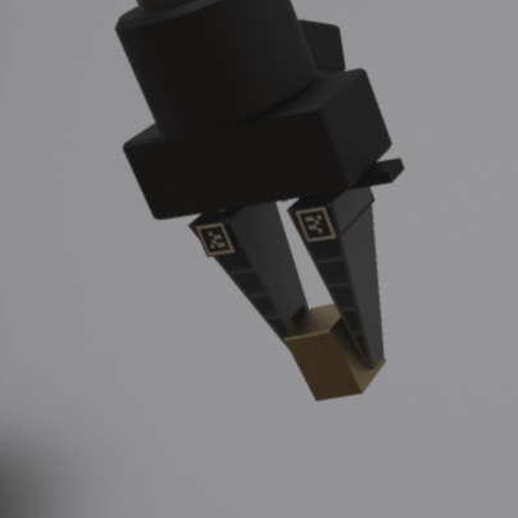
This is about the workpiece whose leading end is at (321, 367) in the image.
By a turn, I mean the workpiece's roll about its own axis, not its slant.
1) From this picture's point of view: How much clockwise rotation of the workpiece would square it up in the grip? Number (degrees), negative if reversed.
5.3
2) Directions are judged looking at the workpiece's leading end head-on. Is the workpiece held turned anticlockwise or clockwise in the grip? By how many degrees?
Anticlockwise, 5.3 degrees
